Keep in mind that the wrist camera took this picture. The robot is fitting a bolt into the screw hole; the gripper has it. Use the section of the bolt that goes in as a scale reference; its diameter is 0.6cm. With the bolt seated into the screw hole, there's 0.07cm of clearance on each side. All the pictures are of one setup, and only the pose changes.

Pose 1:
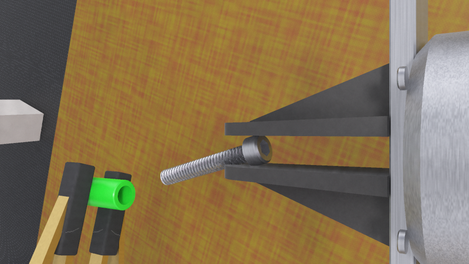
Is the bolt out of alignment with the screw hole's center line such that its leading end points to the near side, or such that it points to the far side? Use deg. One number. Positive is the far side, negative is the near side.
7
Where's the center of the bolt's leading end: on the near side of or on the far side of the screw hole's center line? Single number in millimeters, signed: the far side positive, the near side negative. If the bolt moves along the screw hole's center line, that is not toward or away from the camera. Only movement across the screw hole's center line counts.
2
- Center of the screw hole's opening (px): x=125, y=195

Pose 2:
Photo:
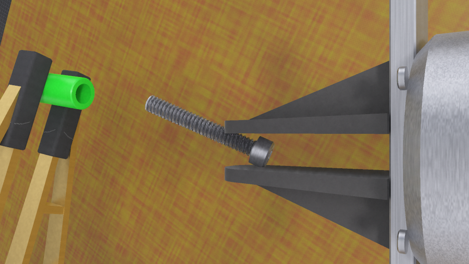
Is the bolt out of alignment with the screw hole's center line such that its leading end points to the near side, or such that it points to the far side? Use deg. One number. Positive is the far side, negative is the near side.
-13
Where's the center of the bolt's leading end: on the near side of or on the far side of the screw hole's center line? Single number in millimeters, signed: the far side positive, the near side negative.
3
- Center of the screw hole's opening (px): x=83, y=93

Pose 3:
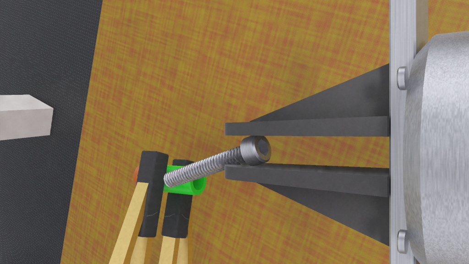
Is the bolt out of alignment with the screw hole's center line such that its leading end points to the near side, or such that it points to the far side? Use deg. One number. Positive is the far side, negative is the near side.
10
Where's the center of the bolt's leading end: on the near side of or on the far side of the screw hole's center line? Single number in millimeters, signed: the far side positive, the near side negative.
-19
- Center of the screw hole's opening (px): x=198, y=181

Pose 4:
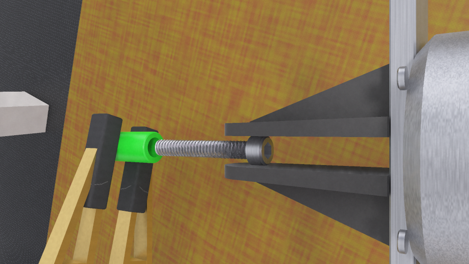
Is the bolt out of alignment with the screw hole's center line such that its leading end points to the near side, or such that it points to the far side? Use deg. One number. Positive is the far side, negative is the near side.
0
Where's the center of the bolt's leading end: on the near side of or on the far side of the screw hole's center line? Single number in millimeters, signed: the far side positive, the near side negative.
0
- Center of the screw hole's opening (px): x=154, y=147

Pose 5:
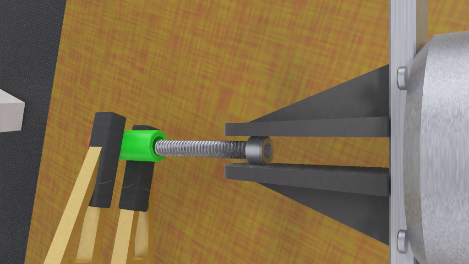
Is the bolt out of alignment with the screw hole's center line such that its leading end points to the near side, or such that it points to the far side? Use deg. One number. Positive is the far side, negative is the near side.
3
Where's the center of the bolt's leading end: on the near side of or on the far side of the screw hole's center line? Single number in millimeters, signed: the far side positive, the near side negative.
-1
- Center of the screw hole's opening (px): x=159, y=146

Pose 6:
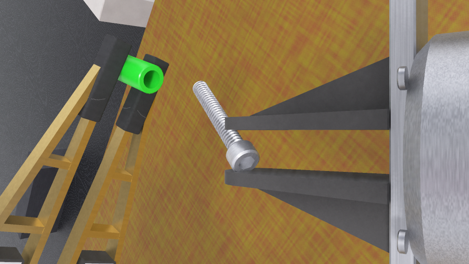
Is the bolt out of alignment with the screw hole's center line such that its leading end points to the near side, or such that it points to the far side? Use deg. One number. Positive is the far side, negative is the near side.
10
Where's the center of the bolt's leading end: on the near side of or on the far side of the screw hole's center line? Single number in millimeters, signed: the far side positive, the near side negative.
9
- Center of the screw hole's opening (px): x=151, y=79
